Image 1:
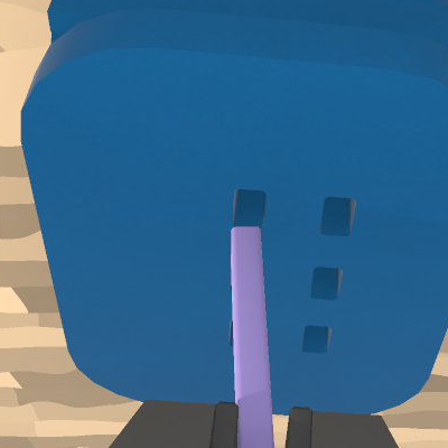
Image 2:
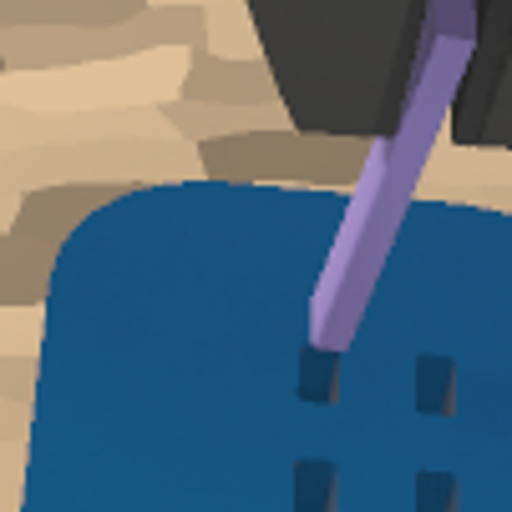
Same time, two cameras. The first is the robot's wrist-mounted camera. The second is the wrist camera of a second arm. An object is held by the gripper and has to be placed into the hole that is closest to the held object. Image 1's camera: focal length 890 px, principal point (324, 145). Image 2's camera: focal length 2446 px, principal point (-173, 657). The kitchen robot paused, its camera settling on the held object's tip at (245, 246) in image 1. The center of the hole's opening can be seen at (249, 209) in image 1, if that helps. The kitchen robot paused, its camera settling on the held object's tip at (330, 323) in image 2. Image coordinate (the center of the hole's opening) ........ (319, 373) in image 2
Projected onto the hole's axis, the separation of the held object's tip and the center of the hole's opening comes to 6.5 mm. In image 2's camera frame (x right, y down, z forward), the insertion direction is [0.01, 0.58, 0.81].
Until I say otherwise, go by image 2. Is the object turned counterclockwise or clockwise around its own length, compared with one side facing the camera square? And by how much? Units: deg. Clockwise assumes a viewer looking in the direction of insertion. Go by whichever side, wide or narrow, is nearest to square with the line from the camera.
15° counterclockwise
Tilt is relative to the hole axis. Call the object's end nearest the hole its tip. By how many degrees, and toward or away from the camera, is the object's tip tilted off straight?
4 degrees, toward the camera.
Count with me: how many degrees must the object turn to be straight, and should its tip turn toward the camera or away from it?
4 degrees, away from the camera.
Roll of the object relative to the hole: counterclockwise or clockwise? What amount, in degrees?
1° counterclockwise
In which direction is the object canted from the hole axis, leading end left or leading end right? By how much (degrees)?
7° left
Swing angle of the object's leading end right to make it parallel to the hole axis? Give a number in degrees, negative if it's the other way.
7
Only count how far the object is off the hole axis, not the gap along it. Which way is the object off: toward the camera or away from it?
Away from the camera, 1 mm.
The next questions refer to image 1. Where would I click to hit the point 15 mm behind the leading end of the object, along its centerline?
(250, 349)
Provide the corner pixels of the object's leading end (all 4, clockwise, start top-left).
(231, 227), (260, 226), (258, 264), (230, 265)
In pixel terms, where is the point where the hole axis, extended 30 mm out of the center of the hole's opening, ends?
(225, 427)
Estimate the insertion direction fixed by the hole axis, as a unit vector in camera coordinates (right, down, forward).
[0.03, -0.73, 0.68]
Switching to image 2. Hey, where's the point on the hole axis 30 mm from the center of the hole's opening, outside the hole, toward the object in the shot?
(371, 152)
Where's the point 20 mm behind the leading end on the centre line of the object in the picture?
(392, 169)
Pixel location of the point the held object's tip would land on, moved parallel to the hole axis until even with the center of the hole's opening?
(319, 367)
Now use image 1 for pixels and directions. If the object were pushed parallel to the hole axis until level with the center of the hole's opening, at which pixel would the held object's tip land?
(249, 206)
